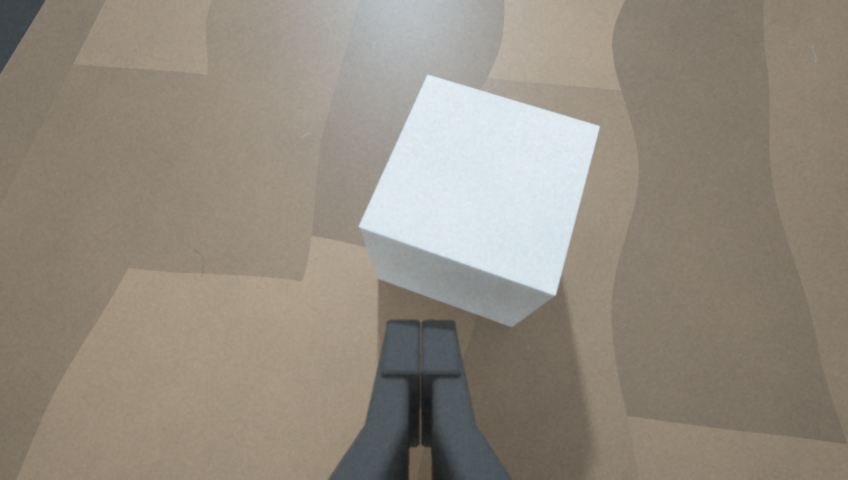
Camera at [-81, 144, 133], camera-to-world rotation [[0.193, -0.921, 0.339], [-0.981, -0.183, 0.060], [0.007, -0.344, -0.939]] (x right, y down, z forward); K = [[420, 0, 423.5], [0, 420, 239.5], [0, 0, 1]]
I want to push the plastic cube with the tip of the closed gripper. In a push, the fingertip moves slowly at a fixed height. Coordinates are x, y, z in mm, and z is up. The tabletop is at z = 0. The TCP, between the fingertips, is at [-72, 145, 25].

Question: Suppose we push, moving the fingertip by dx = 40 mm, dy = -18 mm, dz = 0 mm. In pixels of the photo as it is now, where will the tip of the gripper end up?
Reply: [511, 222]

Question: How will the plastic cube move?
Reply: It slides, and turns counterclockwise by about 30° (seen from above).

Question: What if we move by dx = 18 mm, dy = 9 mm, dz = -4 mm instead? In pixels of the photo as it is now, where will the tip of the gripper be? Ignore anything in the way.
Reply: [400, 282]

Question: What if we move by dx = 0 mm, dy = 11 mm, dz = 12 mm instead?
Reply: [371, 341]

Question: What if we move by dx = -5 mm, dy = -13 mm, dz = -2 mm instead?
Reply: [468, 386]

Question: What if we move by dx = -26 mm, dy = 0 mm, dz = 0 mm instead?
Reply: [398, 473]

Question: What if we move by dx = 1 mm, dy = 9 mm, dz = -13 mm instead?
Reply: [391, 349]

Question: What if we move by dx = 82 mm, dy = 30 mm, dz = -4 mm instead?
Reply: [379, 84]
